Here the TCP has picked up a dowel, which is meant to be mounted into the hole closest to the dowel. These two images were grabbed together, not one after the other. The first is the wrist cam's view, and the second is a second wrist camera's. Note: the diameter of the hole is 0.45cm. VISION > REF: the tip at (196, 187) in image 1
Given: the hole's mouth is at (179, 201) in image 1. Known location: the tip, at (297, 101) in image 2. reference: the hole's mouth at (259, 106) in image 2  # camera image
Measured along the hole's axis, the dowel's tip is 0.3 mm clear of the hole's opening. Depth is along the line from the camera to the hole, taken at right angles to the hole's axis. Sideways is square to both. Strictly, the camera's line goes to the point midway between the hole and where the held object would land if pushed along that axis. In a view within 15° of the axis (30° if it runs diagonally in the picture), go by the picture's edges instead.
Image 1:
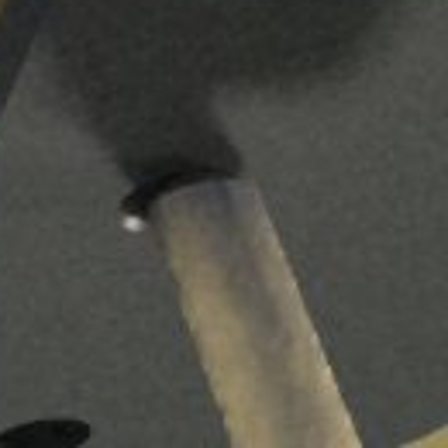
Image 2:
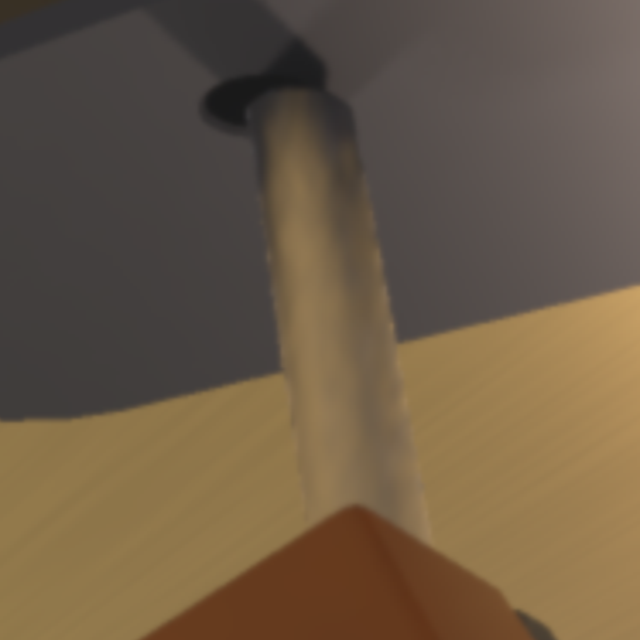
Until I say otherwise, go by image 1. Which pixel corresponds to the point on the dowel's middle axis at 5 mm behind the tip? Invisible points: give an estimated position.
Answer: (241, 305)

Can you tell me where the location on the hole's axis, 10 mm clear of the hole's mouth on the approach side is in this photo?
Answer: (274, 434)

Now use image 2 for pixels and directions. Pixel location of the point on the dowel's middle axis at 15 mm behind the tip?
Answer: (351, 428)

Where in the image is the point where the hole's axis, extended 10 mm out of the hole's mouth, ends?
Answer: (310, 307)

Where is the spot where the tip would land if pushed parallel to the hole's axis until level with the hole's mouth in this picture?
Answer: (296, 96)

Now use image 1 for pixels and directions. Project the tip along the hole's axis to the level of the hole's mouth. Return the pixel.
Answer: (193, 180)

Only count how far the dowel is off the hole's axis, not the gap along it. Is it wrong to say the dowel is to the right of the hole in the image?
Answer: No

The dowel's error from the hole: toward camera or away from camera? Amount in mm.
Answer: Toward camera, 1.5 mm.

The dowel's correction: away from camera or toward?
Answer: Away from the camera.

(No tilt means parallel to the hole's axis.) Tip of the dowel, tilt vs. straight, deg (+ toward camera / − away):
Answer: 5°

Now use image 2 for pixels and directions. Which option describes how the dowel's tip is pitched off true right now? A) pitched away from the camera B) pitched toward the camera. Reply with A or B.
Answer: B

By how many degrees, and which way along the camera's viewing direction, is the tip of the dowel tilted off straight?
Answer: 3° toward the camera
